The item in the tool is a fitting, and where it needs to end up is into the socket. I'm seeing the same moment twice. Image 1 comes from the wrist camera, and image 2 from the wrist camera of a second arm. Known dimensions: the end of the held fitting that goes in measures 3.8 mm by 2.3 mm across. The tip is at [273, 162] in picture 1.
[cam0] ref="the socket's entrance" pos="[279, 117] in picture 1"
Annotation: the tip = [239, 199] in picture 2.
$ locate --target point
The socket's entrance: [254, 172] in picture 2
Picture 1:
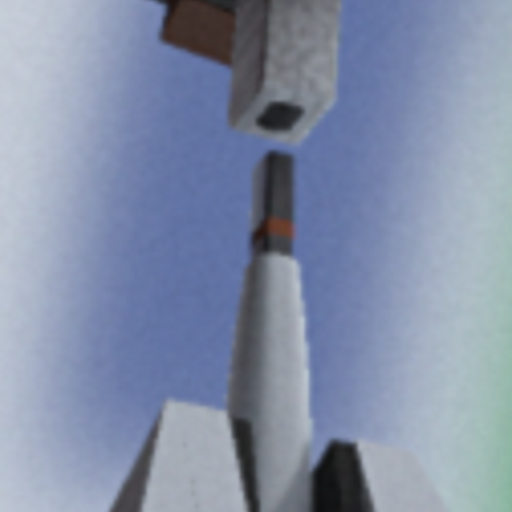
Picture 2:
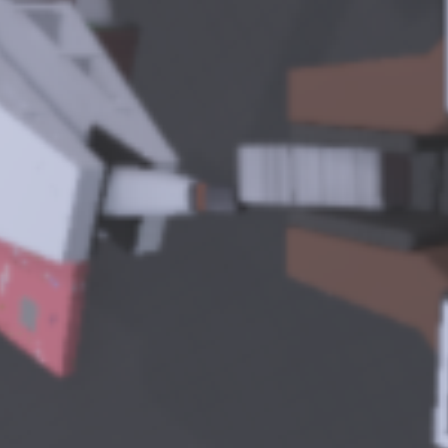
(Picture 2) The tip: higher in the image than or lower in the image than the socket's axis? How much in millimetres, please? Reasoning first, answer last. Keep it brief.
Tip at [239, 199], socket at [254, 172]
Gap along the axis ≈ 1.8 mm
Pushed straight in, it lands at [249, 199]
Its miss has a component of 27.4 px toward the bottom of the picture
Scale that way ≈ 7.58 px/mm
Offset = 27.4 / 7.58 = 3.6 mm
Final answer: lower, 3.6 mm
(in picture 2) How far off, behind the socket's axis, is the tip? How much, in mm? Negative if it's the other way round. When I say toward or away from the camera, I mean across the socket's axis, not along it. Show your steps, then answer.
Picture 2: tip at [239, 199], socket at [254, 172]
Picture 1: tip at [273, 162], socket at [279, 117]
Let g be the gap along the axis, d the offset away from picture 2's camera, and s the offset downward in picture 2
s ≈ 3.6 mm
In picture 2 it looks 1.8 mm out along the axis: 0.69 g - 0.73 d + 0.01 s = 1.8
In picture 1 it looks -0.2 mm across the axis (right is positive): -0.97 d - 0.23 s = -0.2
Solving: g = 1.9 mm, d = -0.6 mm
Final answer: -0.6
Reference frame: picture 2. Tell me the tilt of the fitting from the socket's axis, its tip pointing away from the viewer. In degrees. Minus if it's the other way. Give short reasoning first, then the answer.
Tip at [239, 199]
20 mm back along its center line: [143, 192]
If it were straight, that would be at [148, 193]
The difference has a component of 4.4 px toward the viewer
At about 5.39 px/mm, that's 4.4 / 5.39 = 0.8 mm
Its back end leans asin(0.8 / 20) = 2° that way, so its tip points away from the viewer
Final answer: 2
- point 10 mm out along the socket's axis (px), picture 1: [270, 237]
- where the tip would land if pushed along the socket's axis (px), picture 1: [275, 141]
